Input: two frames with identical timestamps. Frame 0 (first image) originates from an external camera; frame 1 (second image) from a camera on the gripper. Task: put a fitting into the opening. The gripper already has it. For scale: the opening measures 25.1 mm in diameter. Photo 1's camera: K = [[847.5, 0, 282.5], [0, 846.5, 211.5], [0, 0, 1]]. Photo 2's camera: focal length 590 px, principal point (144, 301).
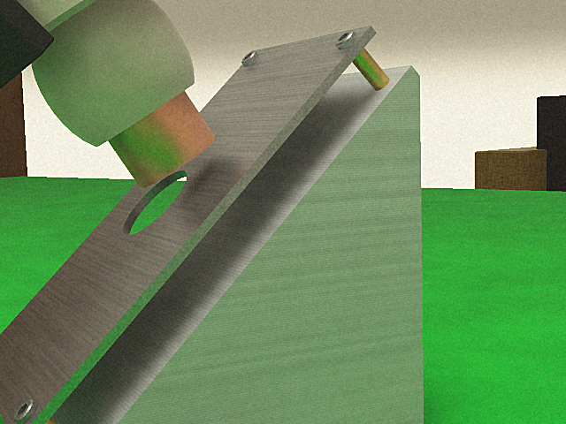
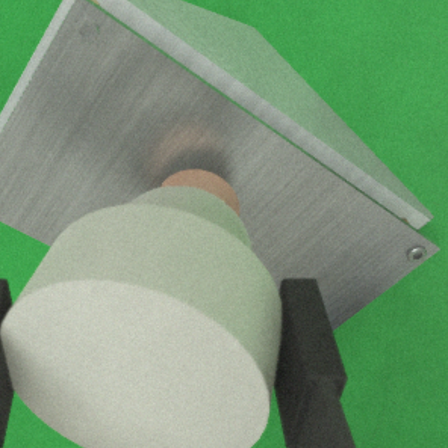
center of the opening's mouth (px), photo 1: (154, 202)
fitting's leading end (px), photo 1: (178, 163)
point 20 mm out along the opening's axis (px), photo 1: (104, 154)
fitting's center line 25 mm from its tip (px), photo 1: (126, 86)
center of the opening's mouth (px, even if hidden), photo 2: (196, 237)
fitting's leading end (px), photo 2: (198, 205)
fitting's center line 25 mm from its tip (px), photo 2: (178, 256)
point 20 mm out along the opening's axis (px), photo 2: (200, 278)
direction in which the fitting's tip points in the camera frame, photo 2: [0.27, -0.65, 0.71]
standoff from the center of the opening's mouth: 6.1 mm
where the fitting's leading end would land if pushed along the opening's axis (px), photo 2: (196, 193)
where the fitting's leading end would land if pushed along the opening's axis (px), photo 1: (193, 178)
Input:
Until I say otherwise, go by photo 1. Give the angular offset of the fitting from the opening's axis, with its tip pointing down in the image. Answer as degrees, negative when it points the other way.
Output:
11
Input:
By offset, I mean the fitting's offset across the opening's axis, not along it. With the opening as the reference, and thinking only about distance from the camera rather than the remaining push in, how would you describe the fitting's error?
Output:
Closer to the camera than the target
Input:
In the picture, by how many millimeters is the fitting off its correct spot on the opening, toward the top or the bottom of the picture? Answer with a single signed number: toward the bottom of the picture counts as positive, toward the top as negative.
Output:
-12.5 mm
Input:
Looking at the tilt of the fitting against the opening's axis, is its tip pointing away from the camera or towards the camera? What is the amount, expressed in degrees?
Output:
11° towards
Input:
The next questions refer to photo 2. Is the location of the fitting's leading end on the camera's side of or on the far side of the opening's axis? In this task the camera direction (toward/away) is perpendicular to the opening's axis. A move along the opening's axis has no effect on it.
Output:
camera's side
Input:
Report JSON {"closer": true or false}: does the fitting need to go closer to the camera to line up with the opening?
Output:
{"closer": false}
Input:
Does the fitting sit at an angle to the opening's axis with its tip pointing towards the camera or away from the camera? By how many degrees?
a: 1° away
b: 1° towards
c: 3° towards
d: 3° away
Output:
d
